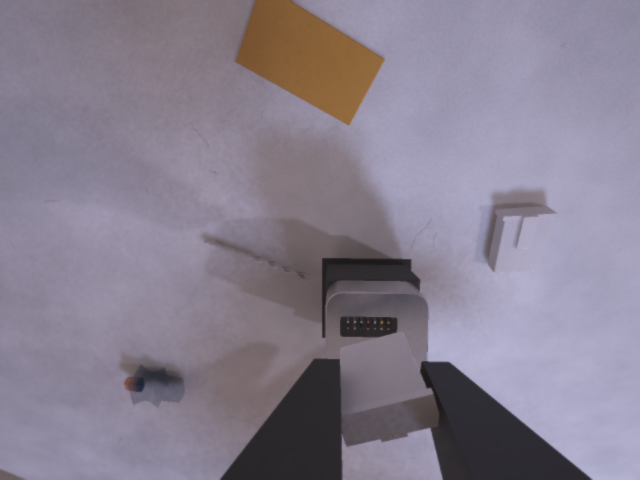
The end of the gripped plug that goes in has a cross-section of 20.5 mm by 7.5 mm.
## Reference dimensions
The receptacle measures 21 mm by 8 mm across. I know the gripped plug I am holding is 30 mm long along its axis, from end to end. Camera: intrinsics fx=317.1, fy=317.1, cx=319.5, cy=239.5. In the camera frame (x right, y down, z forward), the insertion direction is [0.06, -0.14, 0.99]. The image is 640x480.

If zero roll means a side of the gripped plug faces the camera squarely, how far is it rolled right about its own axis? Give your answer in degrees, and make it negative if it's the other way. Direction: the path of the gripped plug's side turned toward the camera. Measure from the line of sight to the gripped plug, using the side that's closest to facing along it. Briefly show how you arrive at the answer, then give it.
Across its leading end, its midline runs from (342, 357) to (405, 341)
Square to the camera, that would run from (341, 355) to (406, 344)
So it's rolled about 5° left
Final answer: -5

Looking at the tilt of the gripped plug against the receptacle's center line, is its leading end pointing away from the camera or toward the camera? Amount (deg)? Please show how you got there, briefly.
Leading end at (373, 349)
20 mm back along its center line: (382, 391)
If it were straight, that would be at (382, 387)
The difference has a component of 3.9 px away from the camera
At about 3.71 px/mm, that's 3.9 / 3.71 = 1.1 mm
Its back end leans asin(1.1 / 20) = 3° that way, so its leading end points toward the camera
Final answer: 3° toward

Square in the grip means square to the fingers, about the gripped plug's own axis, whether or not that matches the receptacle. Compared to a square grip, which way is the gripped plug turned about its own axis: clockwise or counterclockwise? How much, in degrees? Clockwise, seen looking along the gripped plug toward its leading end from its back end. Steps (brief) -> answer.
Across its leading end, its midline runs from (342, 357) to (405, 341)
Square in the fingers, that would run from (341, 348) to (407, 350)
So it's rolled about 18° counterclockwise
Final answer: 18° counterclockwise

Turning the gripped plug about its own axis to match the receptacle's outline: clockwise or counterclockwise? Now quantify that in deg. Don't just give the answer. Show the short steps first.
Across its leading end, its midline runs from (342, 357) to (405, 341)
Matched to the receptacle, that would run from (341, 348) to (407, 350)
So it's rolled about 18° counterclockwise
Final answer: 18° clockwise

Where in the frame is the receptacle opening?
(368, 327)

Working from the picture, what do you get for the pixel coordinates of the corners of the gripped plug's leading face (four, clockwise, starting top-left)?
(339, 347), (402, 330), (409, 351), (346, 368)

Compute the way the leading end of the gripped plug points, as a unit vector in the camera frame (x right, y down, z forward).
[0.06, -0.19, 0.98]

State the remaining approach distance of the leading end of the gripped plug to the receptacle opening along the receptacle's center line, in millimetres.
17.9 mm

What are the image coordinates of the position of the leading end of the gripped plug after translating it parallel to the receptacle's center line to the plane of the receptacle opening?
(368, 326)
